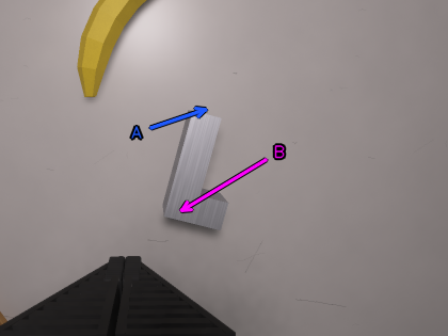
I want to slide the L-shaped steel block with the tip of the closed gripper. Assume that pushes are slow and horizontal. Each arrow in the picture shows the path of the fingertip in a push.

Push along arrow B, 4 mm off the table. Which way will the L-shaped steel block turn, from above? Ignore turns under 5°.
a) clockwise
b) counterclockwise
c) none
a
